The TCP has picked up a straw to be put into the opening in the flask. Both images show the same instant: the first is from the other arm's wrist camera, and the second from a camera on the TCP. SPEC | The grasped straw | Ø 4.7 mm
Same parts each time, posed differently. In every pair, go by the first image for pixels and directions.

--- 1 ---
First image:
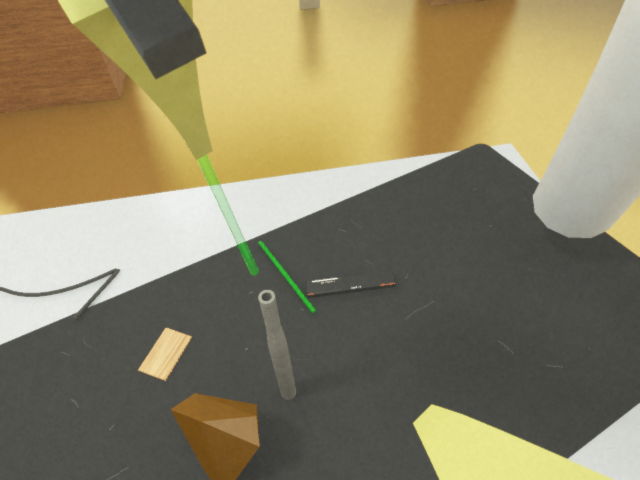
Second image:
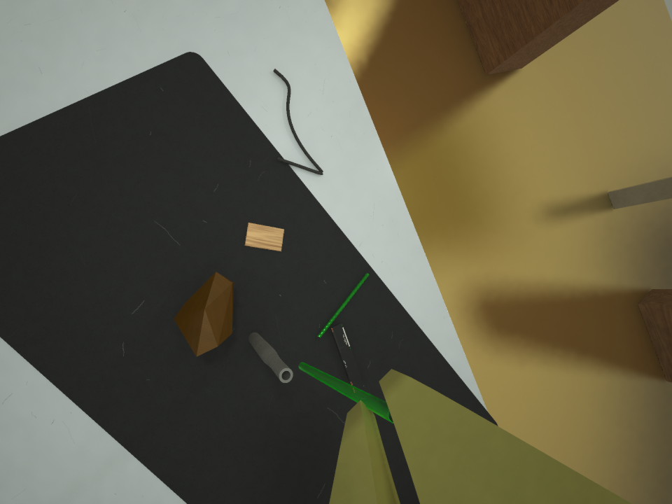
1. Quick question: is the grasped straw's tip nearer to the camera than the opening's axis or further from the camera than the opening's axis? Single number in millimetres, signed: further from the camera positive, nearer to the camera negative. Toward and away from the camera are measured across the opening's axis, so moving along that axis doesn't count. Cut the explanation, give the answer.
10.6
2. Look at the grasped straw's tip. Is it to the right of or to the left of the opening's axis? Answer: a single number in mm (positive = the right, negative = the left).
-3.3
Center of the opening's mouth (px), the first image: (266, 296)
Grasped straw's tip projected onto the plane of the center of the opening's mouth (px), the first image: (257, 283)

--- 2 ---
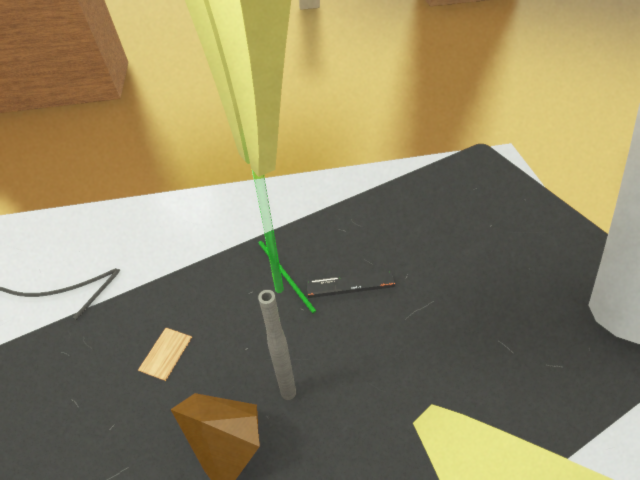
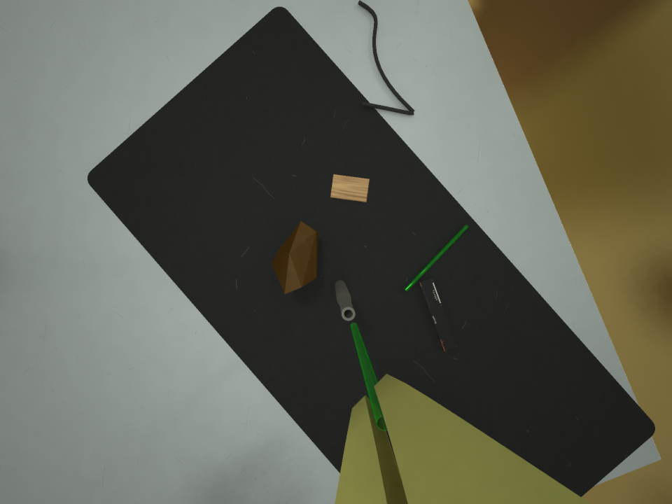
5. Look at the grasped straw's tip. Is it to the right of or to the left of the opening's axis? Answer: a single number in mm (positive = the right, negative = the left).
7.9
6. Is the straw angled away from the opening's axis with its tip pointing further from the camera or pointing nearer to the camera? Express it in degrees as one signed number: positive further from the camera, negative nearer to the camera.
0
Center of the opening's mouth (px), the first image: (266, 296)
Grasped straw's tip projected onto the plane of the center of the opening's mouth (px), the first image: (280, 293)

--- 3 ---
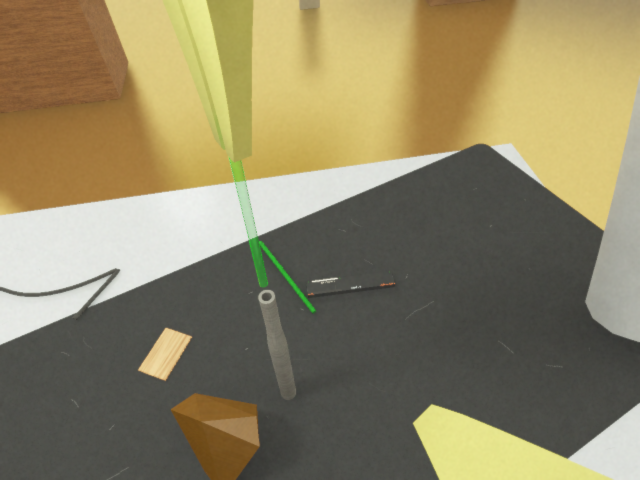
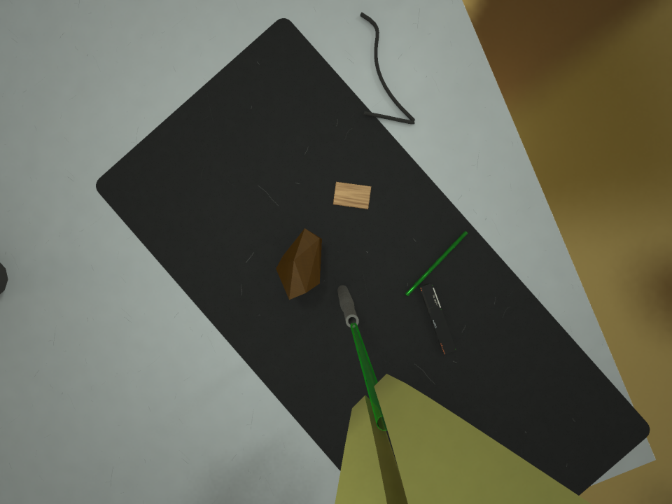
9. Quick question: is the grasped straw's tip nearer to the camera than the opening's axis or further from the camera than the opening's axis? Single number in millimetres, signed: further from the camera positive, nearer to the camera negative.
0.0
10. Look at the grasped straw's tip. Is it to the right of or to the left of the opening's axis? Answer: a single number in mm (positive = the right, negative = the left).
0.0
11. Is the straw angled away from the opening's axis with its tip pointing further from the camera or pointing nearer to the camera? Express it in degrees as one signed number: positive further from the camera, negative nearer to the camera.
0
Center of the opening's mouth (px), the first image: (266, 296)
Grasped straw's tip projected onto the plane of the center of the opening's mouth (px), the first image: (266, 296)

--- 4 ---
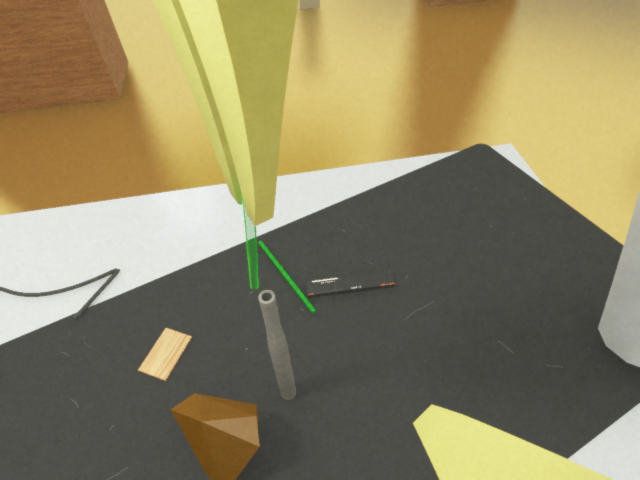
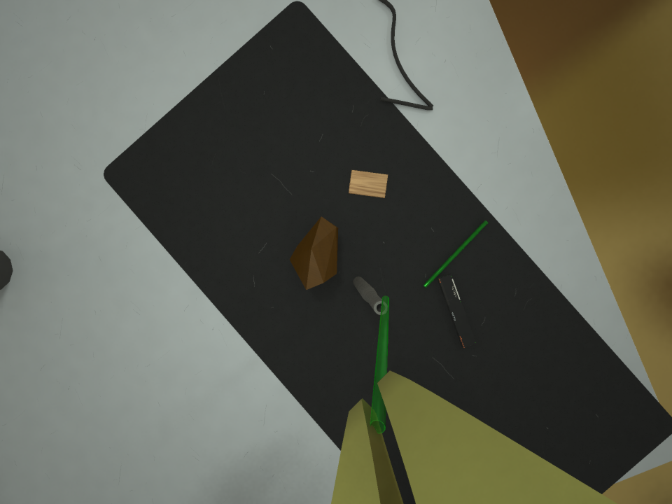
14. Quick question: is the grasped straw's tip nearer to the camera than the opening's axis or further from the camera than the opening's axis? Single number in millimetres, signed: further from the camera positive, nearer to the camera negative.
5.2
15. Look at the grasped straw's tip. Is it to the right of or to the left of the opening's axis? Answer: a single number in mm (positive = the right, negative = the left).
-5.3
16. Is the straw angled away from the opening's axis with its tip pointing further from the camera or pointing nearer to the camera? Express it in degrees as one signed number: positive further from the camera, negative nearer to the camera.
16
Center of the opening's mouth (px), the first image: (266, 296)
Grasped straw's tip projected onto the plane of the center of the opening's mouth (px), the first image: (255, 291)
